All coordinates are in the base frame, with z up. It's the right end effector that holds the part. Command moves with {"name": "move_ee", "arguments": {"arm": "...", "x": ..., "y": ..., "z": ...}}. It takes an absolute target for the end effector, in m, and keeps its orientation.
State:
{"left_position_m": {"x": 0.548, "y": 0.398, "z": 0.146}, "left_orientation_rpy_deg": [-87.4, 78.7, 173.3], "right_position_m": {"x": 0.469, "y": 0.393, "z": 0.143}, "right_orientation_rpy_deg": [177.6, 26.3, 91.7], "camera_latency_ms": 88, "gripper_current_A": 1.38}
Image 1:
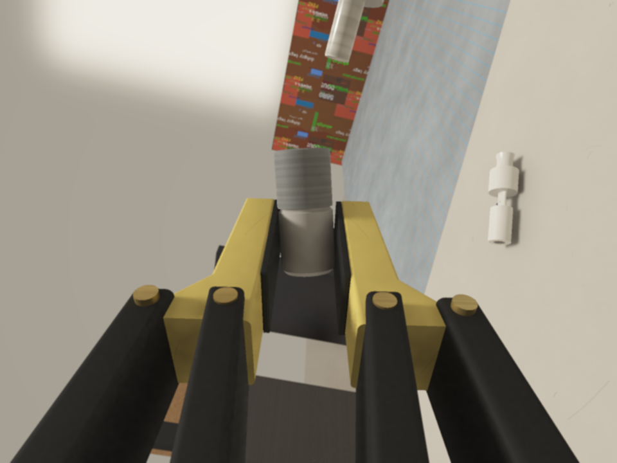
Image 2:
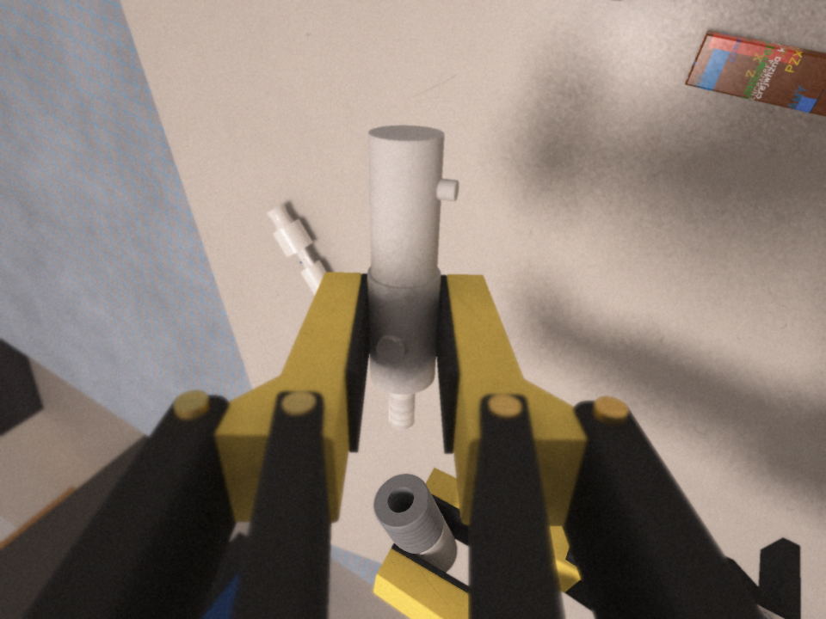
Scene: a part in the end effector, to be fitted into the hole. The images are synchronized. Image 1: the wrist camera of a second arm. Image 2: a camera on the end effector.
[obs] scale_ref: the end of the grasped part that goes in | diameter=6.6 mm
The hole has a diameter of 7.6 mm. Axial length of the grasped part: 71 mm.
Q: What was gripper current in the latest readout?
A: 1.38 A
